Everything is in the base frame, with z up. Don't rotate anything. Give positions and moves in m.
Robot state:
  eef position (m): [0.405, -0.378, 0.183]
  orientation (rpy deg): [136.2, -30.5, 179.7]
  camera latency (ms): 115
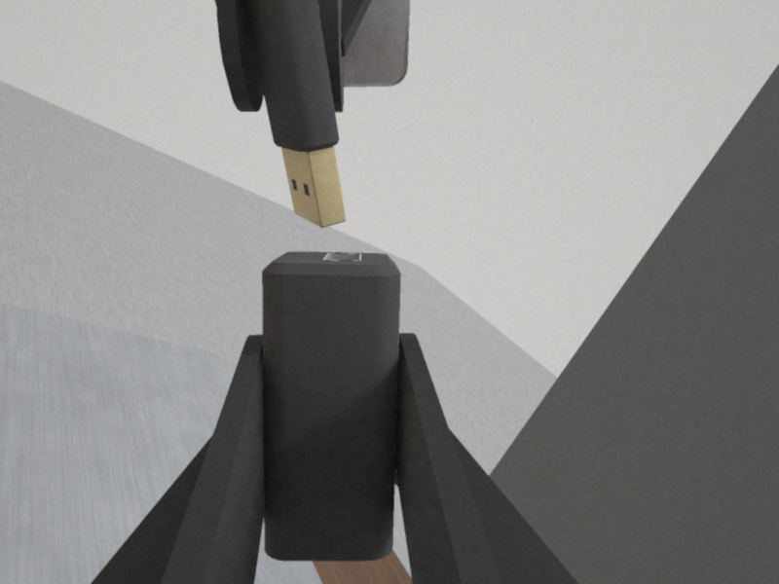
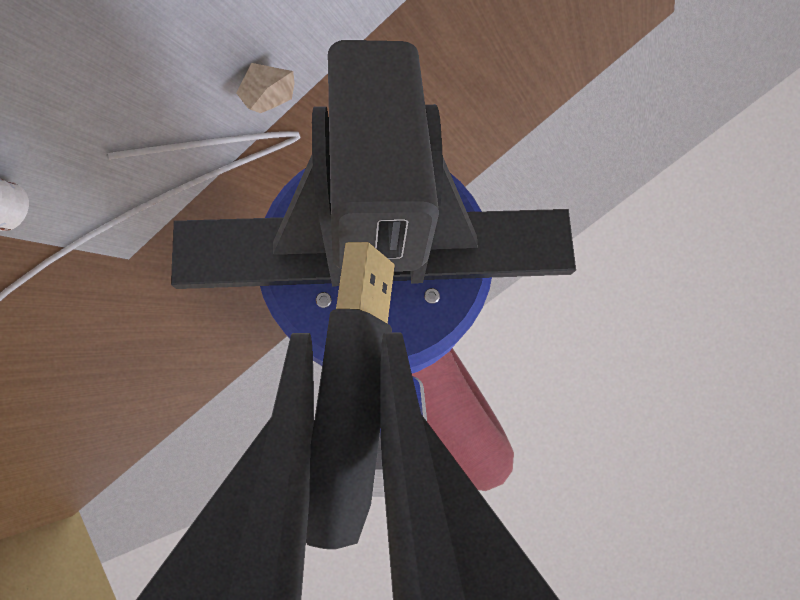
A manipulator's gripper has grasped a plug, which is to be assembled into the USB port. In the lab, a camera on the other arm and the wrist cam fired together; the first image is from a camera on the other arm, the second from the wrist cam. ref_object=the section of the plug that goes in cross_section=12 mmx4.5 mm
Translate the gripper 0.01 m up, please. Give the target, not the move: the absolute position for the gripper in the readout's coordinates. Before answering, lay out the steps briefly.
Now at [0.405, -0.378, 0.183]
Move by [0.000, 0.000, 0.010]
x: 0.405 + 0.000 = 0.405
y: -0.378 + 0.000 = -0.378
z: 0.183 + 0.010 = 0.193
=> [0.405, -0.378, 0.193]
